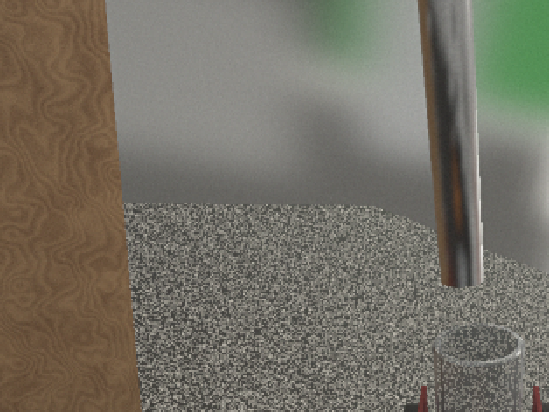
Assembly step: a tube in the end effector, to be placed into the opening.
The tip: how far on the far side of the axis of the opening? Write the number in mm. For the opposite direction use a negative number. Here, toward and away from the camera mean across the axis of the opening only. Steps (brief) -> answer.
Tip at (462, 280), opening at (478, 342)
Gap along the axis ≈ 0.7 mm
Pushed straight in, it lands at (462, 282)
Its miss has a component of 59.1 px away from the camera
Scale that way ≈ 1.87 px/mm
Offset = 59.1 / 1.87 = 31.6 mm
Answer: +31.6

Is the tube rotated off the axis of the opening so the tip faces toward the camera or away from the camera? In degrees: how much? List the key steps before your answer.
If it were straight, the tube would be seen about 69° from end-on
It's seen about 71° from end-on
Its back end leans 71 - 69 = 2° away from the camera, so its tip points toward the camera
Answer: Toward, 2 degrees

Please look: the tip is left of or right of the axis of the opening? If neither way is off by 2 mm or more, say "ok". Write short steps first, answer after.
Tip at (462, 280), opening at (478, 342)
Gap along the axis ≈ 0.7 mm
Pushed straight in, it lands at (462, 282)
Its miss has a component of 15.0 px left
Scale that way ≈ 4.57 px/mm
Offset = 15.0 / 4.57 = 3.3 mm
Answer: Left

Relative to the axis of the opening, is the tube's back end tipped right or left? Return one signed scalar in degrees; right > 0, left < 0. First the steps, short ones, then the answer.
Tip at (462, 280)
50 mm back along its center line: (446, 28)
If it were straight, that would be at (455, 28)
The difference has a component of 8.6 px left
At about 5.22 px/mm, that's 8.6 / 5.22 = 1.6 mm
Its back end leans asin(1.6 / 50) = 2° that way, so its tip points right
Answer: -2

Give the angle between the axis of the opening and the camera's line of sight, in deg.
63 degrees

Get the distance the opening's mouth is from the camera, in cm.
11.1 cm
